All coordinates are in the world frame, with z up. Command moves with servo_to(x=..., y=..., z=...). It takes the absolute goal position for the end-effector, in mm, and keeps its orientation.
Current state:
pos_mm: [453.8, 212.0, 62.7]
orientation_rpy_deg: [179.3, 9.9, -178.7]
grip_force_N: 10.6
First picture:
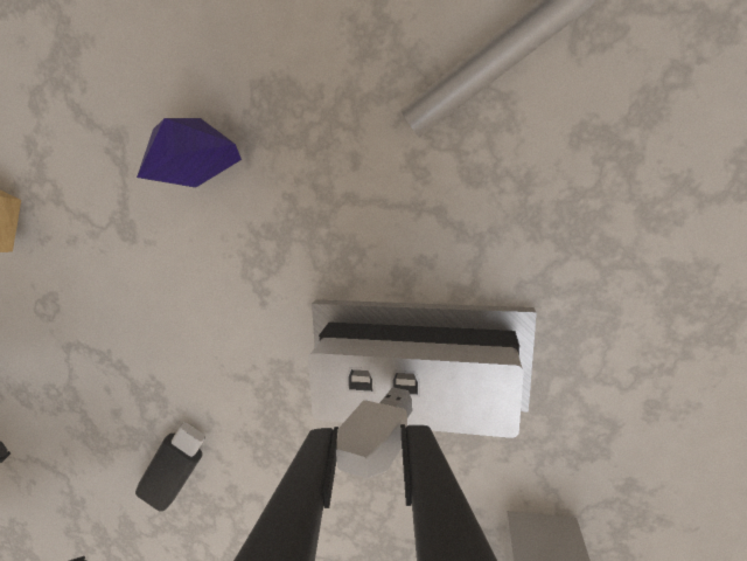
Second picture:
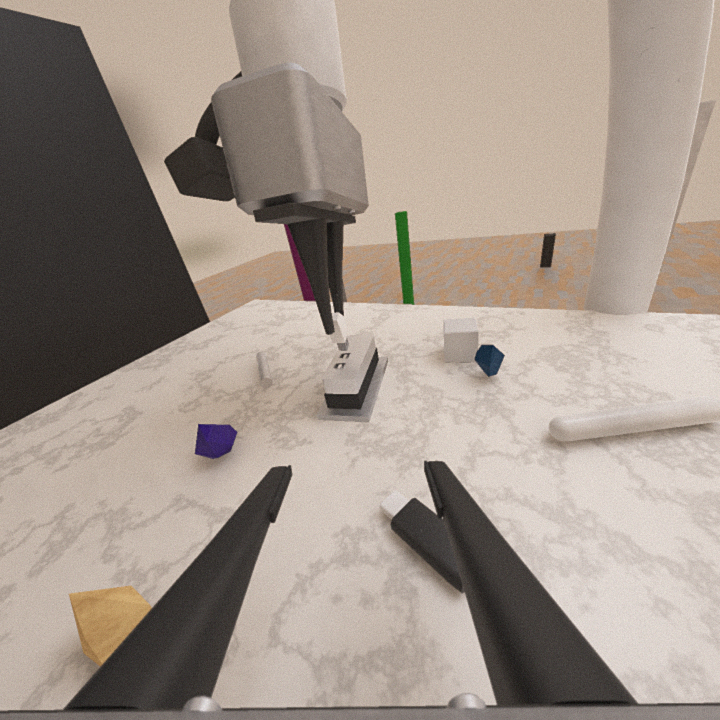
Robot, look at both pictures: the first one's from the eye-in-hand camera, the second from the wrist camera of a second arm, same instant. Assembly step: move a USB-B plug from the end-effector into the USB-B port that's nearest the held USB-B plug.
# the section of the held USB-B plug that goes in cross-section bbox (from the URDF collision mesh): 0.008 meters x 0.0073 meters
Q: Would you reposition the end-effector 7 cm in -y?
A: servo_to(x=453.8, y=142.0, z=62.7)

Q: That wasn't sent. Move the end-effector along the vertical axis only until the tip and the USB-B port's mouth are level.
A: servo_to(x=453.8, y=212.0, z=54.8)
